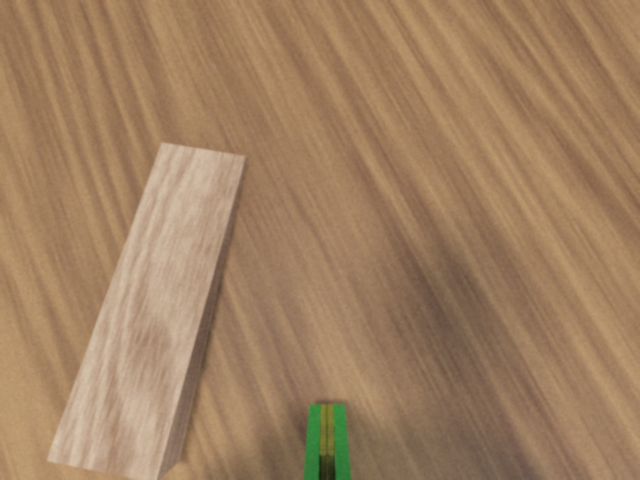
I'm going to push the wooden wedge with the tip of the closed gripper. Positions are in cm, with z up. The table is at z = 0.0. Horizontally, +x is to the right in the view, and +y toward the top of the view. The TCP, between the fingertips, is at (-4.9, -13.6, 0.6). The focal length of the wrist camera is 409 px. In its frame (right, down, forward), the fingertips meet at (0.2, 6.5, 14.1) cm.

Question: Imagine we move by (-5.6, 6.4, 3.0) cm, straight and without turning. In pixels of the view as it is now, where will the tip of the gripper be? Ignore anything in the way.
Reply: (143, 227)

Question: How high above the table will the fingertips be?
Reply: 3.7 cm

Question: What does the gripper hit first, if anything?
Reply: Nothing

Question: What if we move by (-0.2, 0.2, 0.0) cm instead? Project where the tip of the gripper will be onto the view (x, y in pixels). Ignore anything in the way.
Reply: (320, 421)

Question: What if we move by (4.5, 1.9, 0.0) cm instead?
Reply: (455, 371)

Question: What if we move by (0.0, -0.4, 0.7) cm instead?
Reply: (327, 447)
